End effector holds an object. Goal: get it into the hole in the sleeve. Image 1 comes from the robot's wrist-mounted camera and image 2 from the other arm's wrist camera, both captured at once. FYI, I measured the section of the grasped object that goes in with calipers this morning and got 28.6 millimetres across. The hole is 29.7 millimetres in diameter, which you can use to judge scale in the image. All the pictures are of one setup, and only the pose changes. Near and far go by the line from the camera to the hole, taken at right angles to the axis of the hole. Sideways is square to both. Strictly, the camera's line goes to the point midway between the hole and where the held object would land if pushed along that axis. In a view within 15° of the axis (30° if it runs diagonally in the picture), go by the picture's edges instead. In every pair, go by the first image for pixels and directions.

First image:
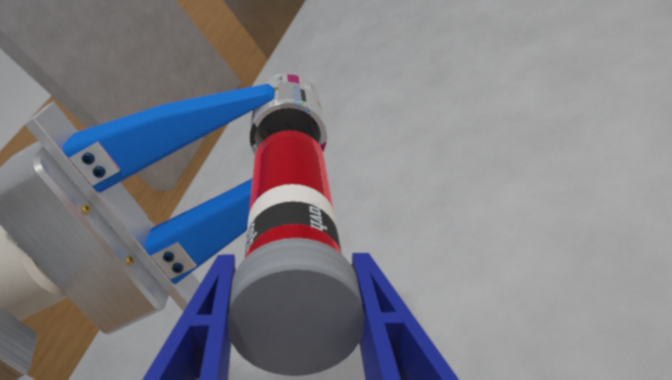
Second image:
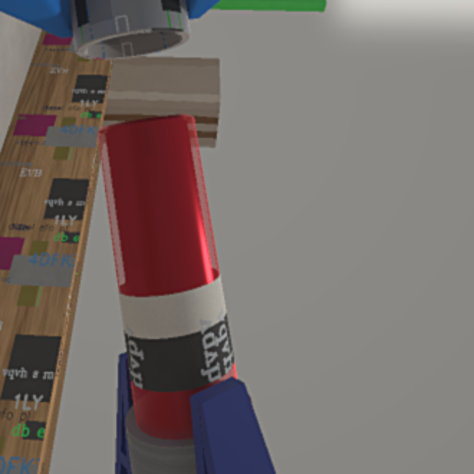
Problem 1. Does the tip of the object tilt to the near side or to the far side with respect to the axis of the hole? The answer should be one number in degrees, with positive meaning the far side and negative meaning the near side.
0.0
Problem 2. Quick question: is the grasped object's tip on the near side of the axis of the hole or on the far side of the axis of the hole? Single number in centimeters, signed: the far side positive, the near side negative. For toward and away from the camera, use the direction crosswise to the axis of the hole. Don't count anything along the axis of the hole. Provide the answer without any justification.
0.00
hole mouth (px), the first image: [288, 138]
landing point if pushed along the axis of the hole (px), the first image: [288, 138]

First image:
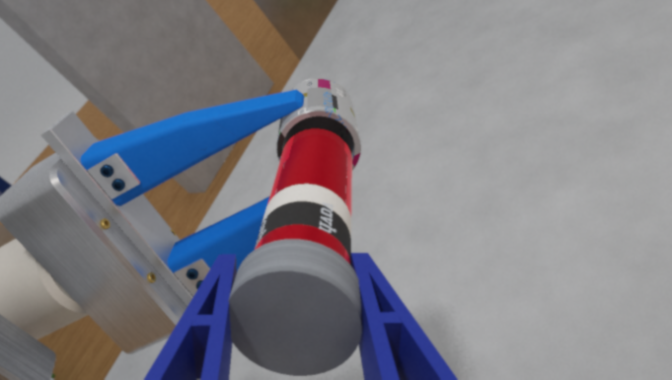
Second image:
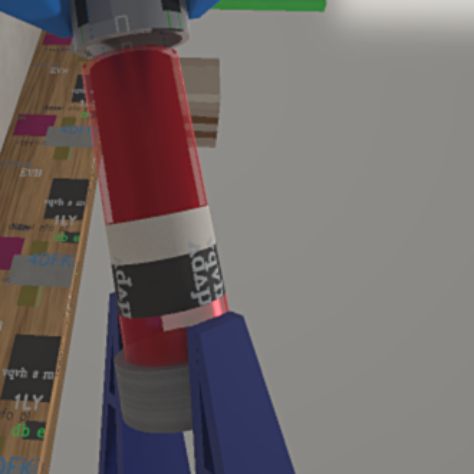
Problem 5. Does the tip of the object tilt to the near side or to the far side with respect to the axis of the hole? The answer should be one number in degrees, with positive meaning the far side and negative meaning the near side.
-0.8
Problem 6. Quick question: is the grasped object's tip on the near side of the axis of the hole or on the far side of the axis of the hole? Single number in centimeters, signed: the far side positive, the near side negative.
0.26
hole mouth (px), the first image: [318, 149]
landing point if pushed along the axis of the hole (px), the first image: [316, 155]

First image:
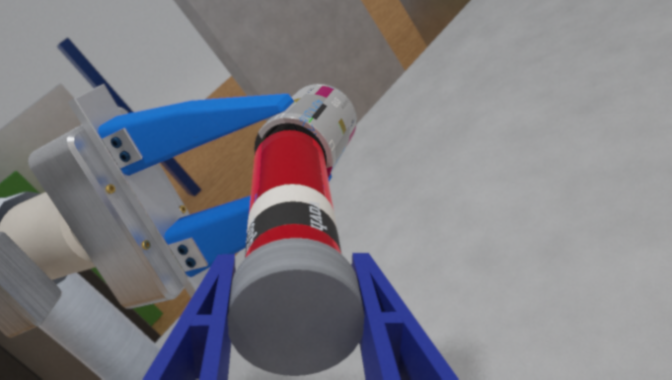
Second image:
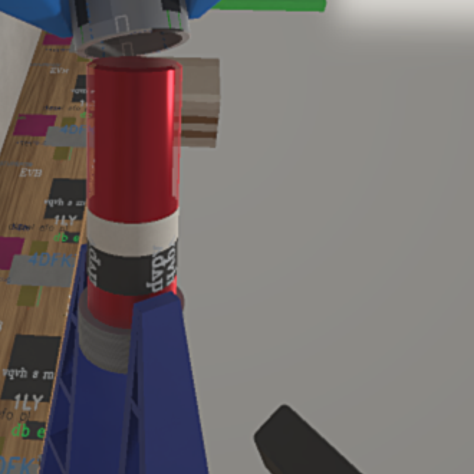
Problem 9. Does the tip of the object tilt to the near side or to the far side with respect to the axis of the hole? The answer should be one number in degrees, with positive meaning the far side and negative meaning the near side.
12.5
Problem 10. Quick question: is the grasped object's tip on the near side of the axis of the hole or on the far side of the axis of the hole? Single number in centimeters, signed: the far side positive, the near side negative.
0.01
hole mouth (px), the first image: [292, 156]
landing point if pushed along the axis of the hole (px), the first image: [293, 156]

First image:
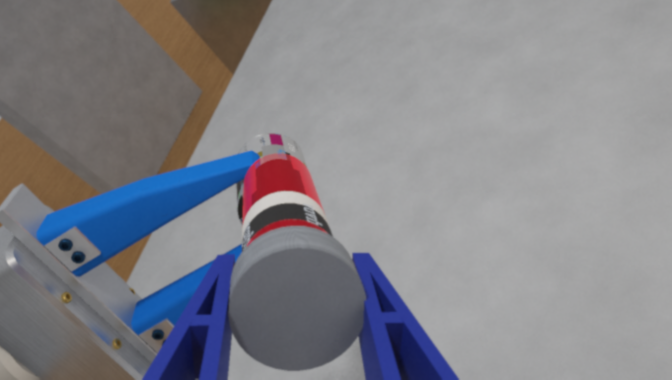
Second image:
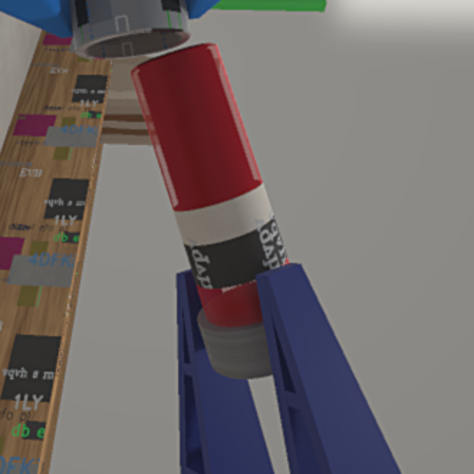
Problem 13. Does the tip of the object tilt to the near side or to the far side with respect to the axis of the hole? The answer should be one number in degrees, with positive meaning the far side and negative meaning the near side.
9.4
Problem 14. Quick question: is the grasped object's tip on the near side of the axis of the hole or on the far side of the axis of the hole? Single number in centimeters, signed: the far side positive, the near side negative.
-1.33
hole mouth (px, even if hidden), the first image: [278, 208]
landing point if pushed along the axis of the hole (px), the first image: [277, 181]
